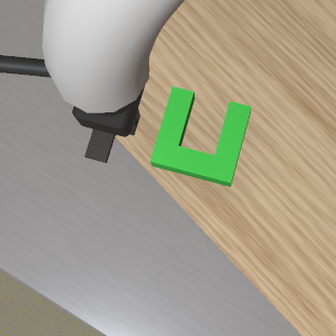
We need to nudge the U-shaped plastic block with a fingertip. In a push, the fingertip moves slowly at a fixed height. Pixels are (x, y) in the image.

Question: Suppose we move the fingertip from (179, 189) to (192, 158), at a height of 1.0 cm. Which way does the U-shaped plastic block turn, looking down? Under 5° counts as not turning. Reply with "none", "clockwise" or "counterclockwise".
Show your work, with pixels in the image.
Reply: In the image, it goes mostly up.
The center of mass is at (200, 141).
The push's line passes through the center of mass.
Pushing up, through the center of mass, slides it with almost no turn.
Answer: none
